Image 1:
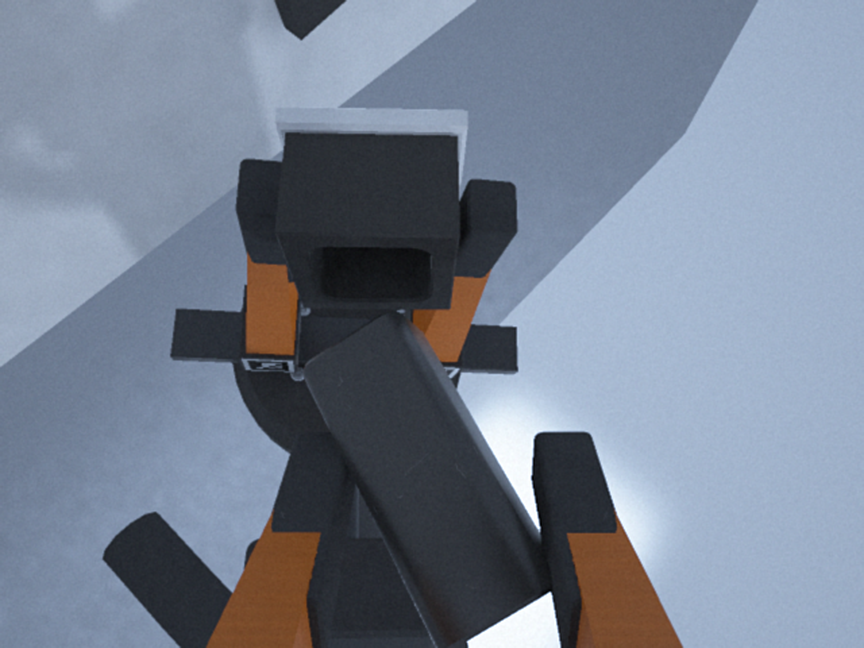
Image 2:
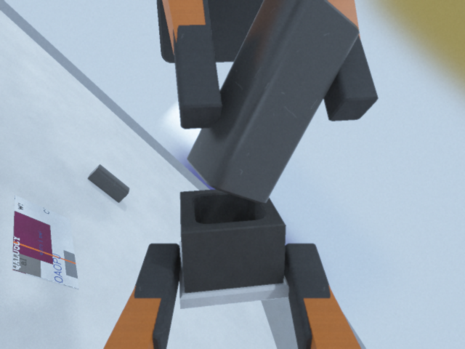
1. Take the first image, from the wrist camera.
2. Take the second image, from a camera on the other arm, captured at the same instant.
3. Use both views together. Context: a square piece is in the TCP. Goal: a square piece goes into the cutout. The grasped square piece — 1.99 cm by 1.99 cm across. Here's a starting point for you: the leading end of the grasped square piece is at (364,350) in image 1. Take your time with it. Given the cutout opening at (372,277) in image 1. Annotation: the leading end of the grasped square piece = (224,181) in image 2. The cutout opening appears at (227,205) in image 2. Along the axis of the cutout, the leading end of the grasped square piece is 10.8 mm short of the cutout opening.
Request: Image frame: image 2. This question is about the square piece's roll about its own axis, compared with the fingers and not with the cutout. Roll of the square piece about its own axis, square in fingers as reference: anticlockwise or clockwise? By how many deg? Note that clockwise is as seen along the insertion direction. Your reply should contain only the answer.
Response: 17° anticlockwise
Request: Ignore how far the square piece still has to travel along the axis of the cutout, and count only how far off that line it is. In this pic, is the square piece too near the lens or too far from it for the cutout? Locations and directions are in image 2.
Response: Too near
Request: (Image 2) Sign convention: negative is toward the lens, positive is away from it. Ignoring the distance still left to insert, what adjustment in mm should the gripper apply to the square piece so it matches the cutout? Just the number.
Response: 7.6
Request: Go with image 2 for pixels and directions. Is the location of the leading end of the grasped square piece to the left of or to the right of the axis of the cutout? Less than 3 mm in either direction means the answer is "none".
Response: none
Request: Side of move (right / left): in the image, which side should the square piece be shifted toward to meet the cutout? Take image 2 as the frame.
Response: Right
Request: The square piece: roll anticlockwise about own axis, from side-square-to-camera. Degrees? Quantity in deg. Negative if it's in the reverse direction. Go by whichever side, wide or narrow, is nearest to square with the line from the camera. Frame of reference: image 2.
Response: 34
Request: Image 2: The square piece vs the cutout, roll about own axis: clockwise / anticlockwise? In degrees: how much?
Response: 19° anticlockwise
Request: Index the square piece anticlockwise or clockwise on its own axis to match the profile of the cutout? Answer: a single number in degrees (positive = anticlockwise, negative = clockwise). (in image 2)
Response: -19
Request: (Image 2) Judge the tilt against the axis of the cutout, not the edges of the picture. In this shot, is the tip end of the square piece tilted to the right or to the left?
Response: It's tilted to the left.
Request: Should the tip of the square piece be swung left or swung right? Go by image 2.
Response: It should be swung right.
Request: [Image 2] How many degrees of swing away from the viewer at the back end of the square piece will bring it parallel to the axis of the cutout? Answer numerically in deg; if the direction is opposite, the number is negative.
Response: -7
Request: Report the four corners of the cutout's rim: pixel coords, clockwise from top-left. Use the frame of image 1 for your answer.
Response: (305,247), (432,249), (429,301), (321,300)
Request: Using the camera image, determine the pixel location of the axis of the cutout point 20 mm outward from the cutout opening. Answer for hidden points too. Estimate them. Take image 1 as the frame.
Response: (368,387)
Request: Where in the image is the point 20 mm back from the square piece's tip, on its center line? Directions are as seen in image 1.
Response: (416,447)
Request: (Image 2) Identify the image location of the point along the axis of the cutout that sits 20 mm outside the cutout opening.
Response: (226,142)
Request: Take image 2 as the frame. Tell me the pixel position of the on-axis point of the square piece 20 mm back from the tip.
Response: (258,116)
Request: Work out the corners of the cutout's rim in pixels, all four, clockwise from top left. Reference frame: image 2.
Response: (192,195), (253,191), (267,218), (195,224)
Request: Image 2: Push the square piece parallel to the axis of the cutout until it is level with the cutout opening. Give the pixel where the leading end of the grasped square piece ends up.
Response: (225,217)
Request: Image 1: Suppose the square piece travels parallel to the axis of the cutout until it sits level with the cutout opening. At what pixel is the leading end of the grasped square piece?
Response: (366,295)
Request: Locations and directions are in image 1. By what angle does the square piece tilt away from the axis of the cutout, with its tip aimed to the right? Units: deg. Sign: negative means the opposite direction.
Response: -28
